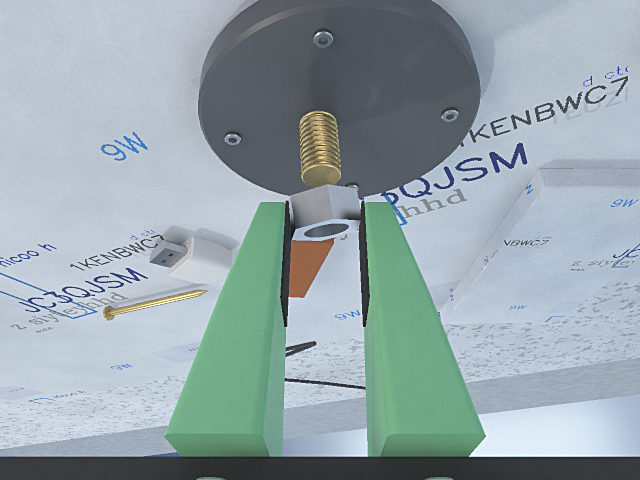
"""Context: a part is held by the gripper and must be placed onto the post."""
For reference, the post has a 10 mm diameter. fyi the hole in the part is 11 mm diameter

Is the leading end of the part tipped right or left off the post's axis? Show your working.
Leading end at [320, 197]
10 mm back along its center line: [327, 236]
If it were straight, that would be at [322, 232]
The difference has a component of 5.0 px right
At about 4.24 px/mm, that's 5.0 / 4.24 = 1.2 mm
Its back end leans asin(1.2 / 10) = 7° that way, so its leading end points left
Final answer: left
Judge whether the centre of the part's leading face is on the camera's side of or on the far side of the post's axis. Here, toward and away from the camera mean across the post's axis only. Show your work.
Leading end at [320, 197], post at [321, 177]
Gap along the axis ≈ 4.1 mm
Pushed straight on, it lands at [319, 183]
Its miss has a component of 6.6 px away from the camera
Scale that way ≈ 2.41 px/mm
Offset = 6.6 / 2.41 = 2.7 mm
Final answer: far side
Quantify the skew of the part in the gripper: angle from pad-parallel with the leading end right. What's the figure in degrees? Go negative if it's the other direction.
-10
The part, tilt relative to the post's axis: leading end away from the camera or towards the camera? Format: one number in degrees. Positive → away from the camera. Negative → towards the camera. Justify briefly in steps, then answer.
Leading end at [320, 197]
10 mm back along its center line: [327, 236]
If it were straight, that would be at [322, 232]
The difference has a component of 5.5 px away from the camera
At about 2.12 px/mm, that's 5.5 / 2.12 = 2.6 mm
Its back end leans asin(2.6 / 10) = 15° that way, so its leading end points towards the camera
Final answer: -15
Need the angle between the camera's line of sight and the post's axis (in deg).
54°
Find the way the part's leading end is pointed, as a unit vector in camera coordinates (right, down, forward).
[-0.17, -0.95, 0.25]
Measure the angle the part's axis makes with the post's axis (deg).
17°
